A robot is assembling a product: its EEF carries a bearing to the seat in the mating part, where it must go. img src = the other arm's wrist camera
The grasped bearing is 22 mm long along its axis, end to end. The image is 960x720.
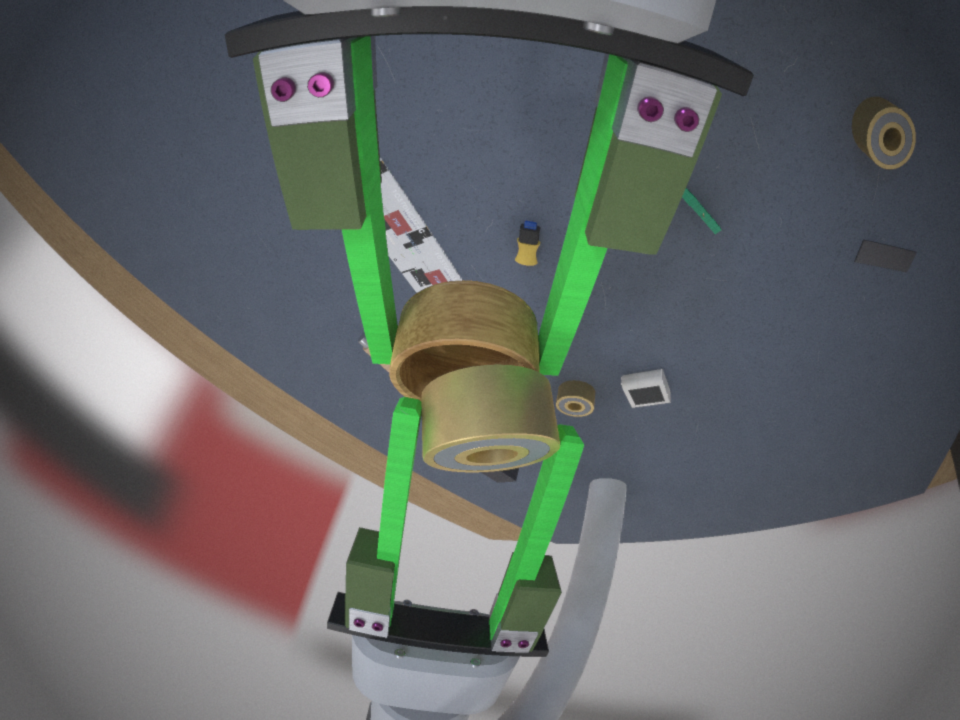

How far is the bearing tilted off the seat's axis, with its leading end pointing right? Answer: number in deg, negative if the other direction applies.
-7

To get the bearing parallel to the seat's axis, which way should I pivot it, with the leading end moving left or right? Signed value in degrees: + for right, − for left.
7

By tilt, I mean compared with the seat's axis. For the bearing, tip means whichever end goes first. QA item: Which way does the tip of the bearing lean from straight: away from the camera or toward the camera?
The tip leans 4° toward the camera.

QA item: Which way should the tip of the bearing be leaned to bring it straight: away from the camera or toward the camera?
The tip should be leaned 4° away from the camera.

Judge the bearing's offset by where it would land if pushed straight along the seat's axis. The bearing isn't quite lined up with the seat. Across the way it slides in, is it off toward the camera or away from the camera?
away

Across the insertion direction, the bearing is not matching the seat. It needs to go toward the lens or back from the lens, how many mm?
Toward the lens, 1.1 mm.
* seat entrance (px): (463, 384)
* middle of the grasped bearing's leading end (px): (486, 395)
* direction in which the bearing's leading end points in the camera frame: [-0.08, -0.87, 0.48]
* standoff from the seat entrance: 3.3 mm
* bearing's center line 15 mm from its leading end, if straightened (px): (484, 436)
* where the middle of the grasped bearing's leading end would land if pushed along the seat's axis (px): (486, 387)
